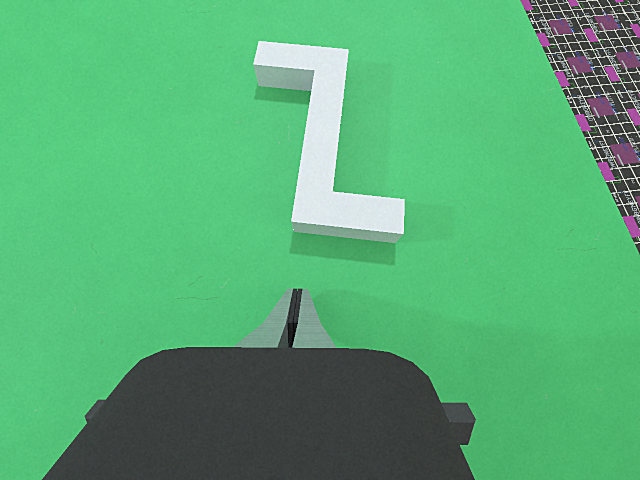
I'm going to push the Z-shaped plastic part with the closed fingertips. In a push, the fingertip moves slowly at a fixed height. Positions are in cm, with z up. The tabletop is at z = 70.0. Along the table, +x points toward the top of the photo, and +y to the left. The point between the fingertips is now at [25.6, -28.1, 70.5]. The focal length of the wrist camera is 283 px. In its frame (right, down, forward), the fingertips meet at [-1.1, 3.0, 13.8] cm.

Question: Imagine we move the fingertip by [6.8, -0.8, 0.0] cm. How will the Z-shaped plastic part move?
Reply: It slides along with almost no turn.
